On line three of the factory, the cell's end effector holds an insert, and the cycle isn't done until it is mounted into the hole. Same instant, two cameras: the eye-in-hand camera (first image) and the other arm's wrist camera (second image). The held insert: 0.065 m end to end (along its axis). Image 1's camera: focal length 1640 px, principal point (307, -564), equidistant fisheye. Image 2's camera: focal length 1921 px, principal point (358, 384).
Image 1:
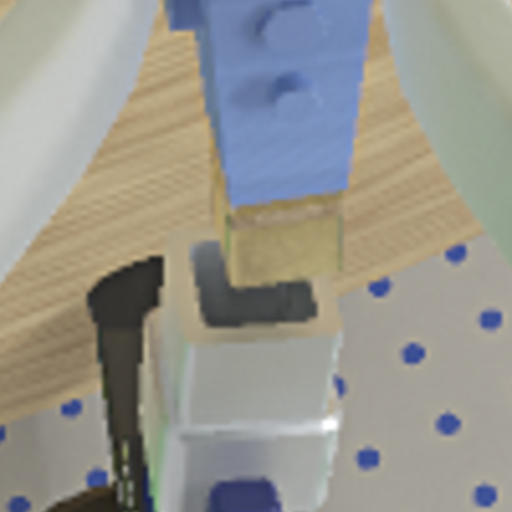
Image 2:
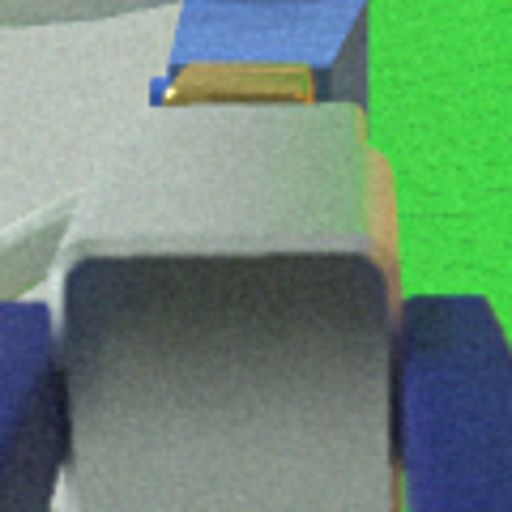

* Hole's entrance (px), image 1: (252, 281)
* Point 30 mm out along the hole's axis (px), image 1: (282, 48)
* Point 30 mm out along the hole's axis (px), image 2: (273, 94)
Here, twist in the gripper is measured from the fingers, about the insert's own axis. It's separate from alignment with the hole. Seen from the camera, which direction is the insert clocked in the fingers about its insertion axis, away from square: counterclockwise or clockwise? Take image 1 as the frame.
counterclockwise
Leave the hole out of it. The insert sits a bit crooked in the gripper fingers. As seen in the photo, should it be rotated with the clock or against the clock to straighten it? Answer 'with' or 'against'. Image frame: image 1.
with
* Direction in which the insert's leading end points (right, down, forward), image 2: [-0.02, 0.30, -0.95]
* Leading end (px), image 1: (276, 243)
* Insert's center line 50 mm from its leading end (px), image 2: (281, 57)
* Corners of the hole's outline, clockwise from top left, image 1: (187, 242), (298, 235), (320, 320), (203, 329)
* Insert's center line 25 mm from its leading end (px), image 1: (272, 36)
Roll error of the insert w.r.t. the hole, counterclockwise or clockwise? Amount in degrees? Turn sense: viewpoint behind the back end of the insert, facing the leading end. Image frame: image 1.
Counterclockwise, 1 degree
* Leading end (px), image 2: (235, 162)
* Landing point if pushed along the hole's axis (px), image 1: (268, 294)
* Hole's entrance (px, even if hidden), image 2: (256, 213)
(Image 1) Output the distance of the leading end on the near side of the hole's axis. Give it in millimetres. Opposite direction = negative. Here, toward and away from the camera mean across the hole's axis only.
1.3
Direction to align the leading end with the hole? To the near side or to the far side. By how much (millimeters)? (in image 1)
Far side, 1.3 mm
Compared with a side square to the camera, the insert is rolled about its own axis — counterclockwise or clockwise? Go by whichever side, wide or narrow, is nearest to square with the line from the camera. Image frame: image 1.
Counterclockwise
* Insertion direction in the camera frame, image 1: [-0.10, 0.93, 0.36]
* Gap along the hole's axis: 7.4 mm
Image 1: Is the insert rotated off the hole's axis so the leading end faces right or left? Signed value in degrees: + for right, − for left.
6
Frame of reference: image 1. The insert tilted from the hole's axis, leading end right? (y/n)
Yes
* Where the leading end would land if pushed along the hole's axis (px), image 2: (229, 195)
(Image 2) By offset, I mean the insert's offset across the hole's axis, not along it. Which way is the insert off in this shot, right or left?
It's off to the left.
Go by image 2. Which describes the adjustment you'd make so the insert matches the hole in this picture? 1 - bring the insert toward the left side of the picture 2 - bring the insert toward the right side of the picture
2
